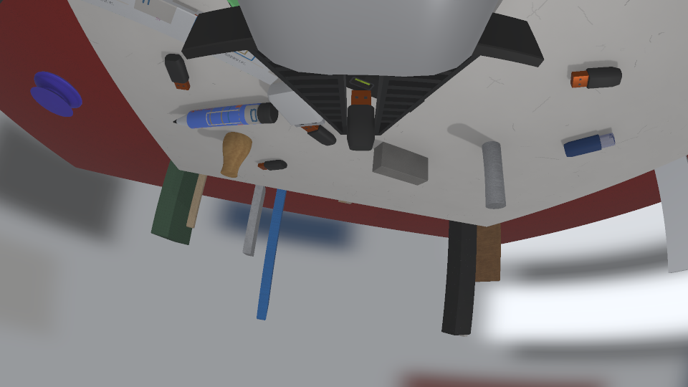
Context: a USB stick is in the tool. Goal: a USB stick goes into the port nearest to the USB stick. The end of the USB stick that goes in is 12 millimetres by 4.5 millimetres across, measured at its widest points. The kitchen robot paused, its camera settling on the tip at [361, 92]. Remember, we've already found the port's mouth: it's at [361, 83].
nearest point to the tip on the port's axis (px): [361, 86]
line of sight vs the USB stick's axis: 55 degrees

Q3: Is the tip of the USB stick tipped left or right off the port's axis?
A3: left

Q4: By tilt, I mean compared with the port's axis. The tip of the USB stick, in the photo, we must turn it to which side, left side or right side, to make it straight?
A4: right
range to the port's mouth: 17.6 cm

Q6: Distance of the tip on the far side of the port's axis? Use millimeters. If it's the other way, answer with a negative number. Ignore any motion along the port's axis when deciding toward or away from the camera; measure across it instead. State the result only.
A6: 5.5

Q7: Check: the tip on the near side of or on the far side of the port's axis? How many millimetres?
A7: far side, 5.5 mm
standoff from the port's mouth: 2.3 mm
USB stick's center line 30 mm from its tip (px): [360, 134]
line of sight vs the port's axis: 50 degrees
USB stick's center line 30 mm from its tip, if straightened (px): [356, 132]

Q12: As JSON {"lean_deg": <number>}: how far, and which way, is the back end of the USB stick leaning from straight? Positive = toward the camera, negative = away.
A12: {"lean_deg": -3}

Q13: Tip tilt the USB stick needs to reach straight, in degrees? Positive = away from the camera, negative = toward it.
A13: +3°
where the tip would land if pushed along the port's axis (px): [361, 89]

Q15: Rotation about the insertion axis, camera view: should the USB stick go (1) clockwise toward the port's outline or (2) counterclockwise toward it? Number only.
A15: 1

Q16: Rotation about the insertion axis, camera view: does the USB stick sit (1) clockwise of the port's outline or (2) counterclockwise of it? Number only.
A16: 2
